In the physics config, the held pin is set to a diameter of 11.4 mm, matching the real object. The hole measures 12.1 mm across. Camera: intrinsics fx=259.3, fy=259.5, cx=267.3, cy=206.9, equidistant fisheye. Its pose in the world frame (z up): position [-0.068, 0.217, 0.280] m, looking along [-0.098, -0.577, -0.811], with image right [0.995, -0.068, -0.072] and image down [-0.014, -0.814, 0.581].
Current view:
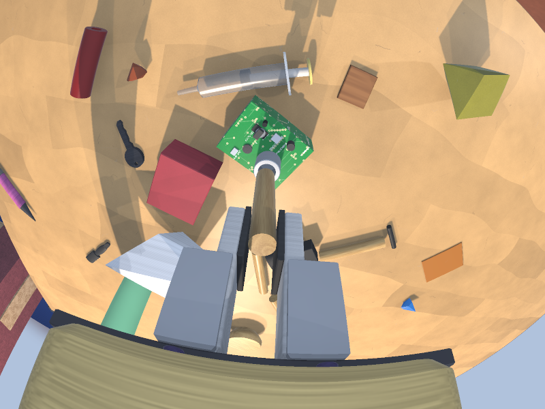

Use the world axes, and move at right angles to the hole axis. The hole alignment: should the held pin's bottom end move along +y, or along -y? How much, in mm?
3 mm -y
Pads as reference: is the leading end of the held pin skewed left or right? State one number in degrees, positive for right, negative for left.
-2
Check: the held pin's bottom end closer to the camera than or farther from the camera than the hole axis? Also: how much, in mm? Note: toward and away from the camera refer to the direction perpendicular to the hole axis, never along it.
3 mm closer
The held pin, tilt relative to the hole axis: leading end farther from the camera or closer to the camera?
farther
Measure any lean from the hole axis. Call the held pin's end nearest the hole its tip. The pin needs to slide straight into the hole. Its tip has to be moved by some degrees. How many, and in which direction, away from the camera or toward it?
6 degrees, toward the camera.
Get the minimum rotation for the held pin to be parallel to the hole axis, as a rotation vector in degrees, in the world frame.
[5, -4, 0]
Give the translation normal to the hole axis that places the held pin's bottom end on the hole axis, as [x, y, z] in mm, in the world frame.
[-0.3, -2.7, 0.0]
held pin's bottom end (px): (265, 176)
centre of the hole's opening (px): (266, 172)
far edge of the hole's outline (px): (265, 179)
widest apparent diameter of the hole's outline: 18 px
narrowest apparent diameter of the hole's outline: 16 px
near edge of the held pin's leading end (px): (266, 168)
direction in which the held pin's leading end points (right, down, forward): [0.01, -0.50, 0.87]
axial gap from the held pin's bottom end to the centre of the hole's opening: 12 mm
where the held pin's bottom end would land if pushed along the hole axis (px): (266, 168)
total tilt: 7 degrees
